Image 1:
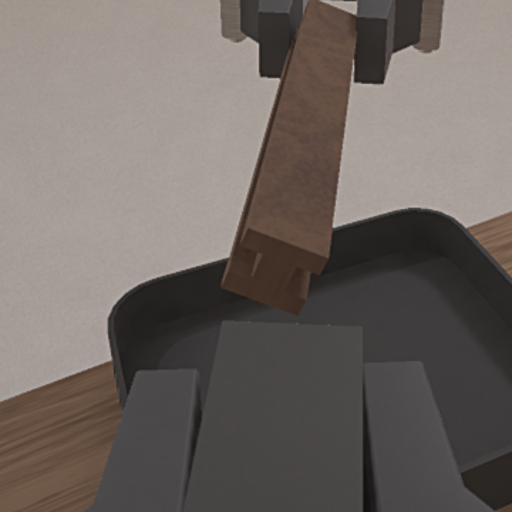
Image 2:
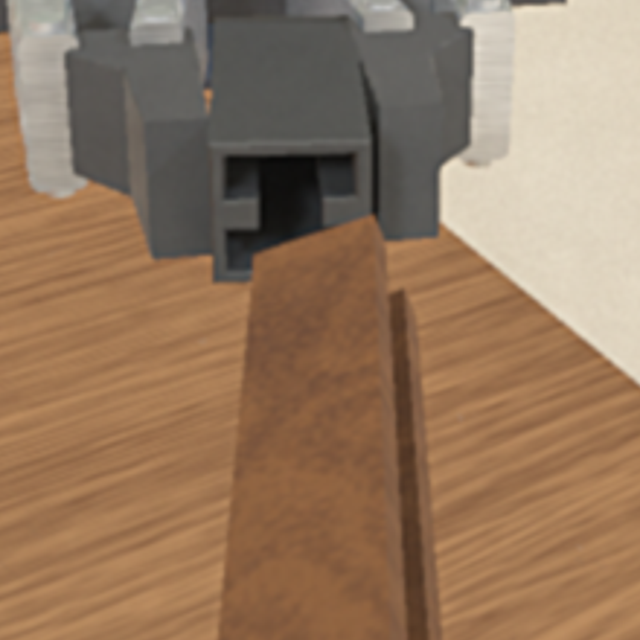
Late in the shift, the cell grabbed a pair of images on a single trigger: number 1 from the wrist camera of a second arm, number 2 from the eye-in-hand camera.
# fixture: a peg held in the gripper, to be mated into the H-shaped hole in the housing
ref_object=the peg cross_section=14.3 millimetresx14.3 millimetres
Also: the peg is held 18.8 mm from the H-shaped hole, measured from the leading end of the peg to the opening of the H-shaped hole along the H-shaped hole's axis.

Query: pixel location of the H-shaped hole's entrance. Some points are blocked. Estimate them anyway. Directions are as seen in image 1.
(292, 371)

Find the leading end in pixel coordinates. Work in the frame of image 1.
(273, 273)

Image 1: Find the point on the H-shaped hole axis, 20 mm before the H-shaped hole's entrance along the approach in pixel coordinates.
(302, 272)

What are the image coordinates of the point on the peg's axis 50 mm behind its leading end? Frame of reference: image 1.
(307, 112)

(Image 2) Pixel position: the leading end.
(336, 286)

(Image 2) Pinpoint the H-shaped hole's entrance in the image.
(290, 214)

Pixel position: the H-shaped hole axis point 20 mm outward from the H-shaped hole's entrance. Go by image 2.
(294, 299)

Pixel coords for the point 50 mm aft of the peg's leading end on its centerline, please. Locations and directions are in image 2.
(335, 590)

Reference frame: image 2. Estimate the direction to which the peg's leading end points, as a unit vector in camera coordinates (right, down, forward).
[-0.04, -0.41, 0.91]

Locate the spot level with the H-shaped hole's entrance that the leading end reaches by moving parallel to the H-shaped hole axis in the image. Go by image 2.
(328, 207)

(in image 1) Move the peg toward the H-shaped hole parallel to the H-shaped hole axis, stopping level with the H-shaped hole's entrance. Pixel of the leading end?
(260, 366)

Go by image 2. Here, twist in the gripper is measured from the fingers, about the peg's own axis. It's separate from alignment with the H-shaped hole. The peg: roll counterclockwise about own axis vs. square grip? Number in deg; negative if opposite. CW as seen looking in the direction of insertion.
21

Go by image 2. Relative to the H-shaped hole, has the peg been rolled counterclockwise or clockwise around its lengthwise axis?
Counterclockwise

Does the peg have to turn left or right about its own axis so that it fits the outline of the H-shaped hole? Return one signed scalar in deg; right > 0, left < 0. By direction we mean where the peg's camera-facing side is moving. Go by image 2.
21

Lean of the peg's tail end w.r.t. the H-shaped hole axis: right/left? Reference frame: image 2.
Left

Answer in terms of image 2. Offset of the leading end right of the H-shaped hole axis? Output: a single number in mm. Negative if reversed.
4.8

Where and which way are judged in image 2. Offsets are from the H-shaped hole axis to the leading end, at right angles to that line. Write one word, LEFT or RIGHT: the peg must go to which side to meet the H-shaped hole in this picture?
LEFT

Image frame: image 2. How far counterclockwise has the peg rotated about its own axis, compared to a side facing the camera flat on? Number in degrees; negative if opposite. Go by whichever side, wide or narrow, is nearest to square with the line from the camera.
21
